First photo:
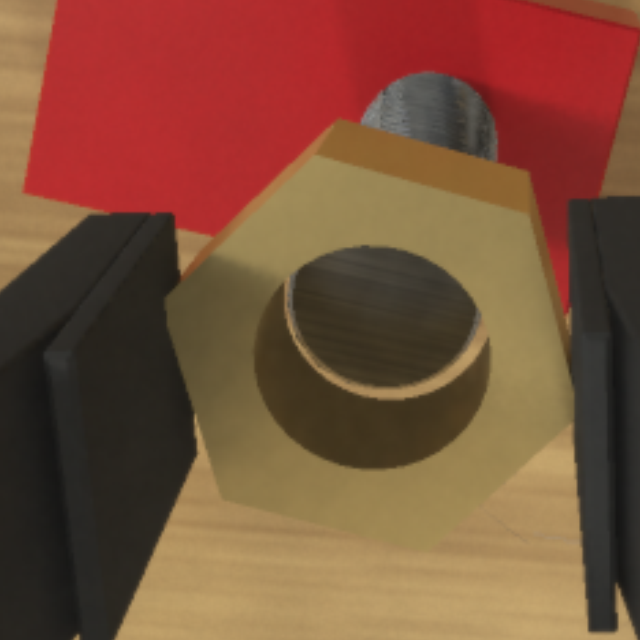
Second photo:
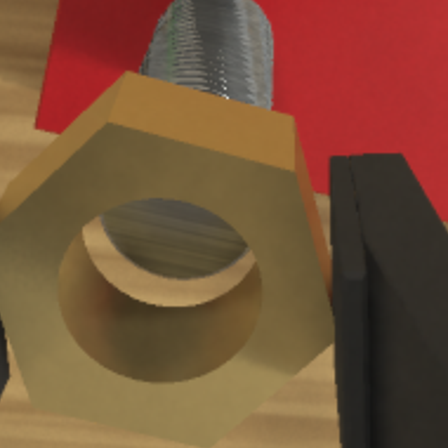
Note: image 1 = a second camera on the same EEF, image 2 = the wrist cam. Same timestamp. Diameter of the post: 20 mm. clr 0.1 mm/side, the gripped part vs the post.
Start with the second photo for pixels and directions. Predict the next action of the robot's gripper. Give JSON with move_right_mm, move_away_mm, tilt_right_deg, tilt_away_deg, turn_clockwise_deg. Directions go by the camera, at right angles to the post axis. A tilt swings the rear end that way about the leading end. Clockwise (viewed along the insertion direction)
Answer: {"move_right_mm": 0.5, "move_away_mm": -1.3, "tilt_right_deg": 0, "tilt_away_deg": -1, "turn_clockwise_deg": 0}
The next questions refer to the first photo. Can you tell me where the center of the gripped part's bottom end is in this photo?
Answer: (389, 300)
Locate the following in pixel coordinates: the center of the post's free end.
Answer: (384, 301)
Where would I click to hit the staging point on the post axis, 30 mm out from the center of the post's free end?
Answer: (352, 421)
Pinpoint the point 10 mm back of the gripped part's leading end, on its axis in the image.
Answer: (380, 333)
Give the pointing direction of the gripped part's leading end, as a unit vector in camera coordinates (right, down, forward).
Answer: [-0.03, -0.21, 0.98]
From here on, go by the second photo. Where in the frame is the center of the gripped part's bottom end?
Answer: (173, 224)
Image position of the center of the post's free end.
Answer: (182, 204)
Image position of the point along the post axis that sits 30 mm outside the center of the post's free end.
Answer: (158, 323)
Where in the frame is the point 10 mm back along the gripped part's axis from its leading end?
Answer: (166, 263)
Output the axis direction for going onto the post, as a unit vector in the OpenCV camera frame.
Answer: [-0.04, -0.30, 0.95]
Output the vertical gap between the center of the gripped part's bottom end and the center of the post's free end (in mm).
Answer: 3.2
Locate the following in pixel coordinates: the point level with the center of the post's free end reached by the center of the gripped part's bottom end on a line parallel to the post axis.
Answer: (175, 214)
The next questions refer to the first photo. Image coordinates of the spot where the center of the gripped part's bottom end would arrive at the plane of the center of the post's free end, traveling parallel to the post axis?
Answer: (392, 289)
